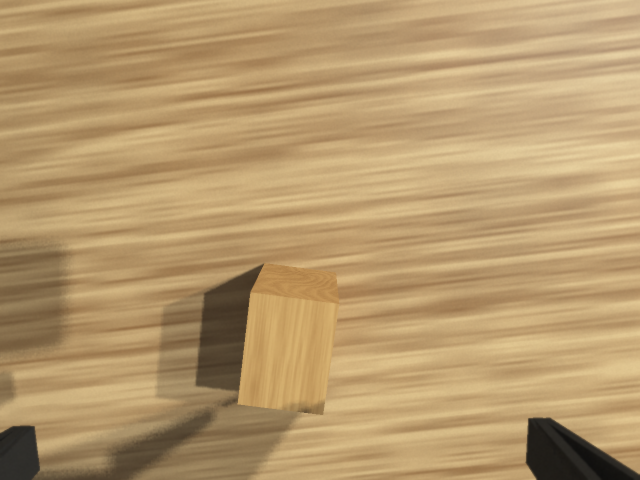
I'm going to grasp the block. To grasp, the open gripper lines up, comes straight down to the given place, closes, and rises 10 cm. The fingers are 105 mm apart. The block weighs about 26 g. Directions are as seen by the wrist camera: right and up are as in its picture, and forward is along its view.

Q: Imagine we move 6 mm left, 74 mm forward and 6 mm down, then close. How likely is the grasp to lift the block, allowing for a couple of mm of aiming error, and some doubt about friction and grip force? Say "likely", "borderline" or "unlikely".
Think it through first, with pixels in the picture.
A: Open fingertips: [133, 383] and [428, 378]
Their height above the table: 24 mm
Way in: clear.
The fingers overlap it by 17 mm from their tips.
Width at the pads: 28 mm
Once gripped, the pads press on it about 5° from head-on.
Weight: about 26 g
Center of mass: [291, 332], 17 mm horizontally from the middle of where it's gripped
The pads can hold that.
Answer: likely
